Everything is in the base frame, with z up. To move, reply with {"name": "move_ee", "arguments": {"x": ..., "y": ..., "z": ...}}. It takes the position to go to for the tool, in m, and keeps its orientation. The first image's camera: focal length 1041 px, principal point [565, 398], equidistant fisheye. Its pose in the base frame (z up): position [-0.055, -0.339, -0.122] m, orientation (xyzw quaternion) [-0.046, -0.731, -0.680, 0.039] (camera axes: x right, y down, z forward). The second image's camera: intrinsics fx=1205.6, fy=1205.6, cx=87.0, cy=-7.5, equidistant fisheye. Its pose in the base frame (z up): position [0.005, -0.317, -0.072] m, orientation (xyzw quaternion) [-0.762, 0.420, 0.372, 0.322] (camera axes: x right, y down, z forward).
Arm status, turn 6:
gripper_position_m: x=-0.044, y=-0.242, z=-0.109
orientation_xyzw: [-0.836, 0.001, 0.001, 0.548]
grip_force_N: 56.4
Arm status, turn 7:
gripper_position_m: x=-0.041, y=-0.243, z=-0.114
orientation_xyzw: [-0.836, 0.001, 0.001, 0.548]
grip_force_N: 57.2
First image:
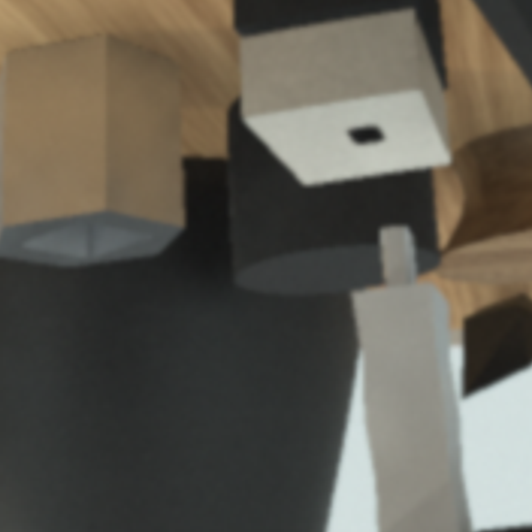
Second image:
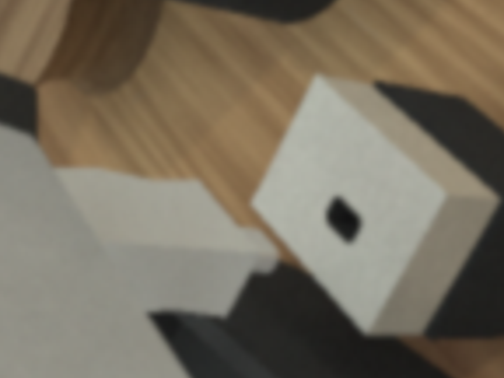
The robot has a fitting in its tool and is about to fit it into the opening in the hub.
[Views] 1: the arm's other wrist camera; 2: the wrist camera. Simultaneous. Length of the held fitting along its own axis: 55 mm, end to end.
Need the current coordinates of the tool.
x=-0.041, y=-0.243, z=-0.114
